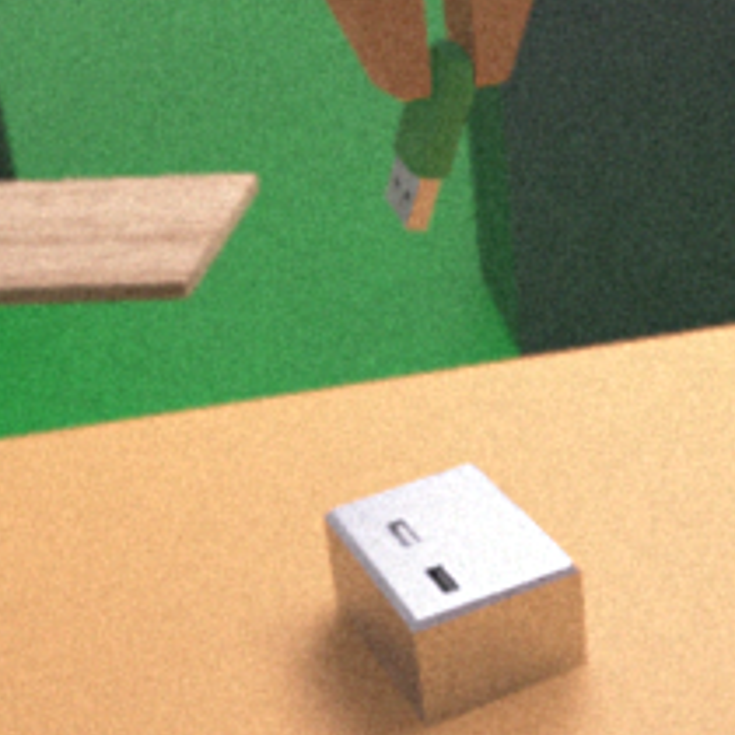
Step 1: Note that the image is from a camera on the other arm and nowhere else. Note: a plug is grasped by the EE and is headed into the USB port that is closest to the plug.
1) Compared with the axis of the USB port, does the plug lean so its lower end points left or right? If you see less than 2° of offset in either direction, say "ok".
Left
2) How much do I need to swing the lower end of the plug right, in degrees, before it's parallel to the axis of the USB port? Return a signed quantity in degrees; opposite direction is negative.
19
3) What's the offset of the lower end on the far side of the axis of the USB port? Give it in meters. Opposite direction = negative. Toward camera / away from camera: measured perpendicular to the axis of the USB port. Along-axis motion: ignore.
0.002
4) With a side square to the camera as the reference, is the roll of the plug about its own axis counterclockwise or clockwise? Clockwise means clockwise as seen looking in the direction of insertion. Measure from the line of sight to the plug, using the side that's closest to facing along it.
Counterclockwise
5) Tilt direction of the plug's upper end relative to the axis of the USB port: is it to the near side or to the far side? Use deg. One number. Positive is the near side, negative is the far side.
10
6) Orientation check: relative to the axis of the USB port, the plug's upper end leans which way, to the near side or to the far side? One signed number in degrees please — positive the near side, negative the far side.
10
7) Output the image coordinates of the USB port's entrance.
(442, 579)
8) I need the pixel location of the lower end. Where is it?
(405, 213)
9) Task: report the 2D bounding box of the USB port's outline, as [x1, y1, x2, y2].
[421, 563, 463, 596]
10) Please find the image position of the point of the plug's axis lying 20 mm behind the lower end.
(430, 126)
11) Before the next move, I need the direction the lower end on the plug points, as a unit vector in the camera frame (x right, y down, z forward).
[-0.32, 0.80, 0.50]
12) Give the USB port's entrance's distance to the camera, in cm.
34.2 cm
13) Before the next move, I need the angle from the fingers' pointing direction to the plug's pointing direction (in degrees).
22
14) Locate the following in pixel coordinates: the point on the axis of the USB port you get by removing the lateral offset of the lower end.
(402, 216)
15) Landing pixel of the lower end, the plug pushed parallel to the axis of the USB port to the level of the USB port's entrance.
(444, 575)
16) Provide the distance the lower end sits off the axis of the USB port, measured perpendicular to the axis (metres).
0.002
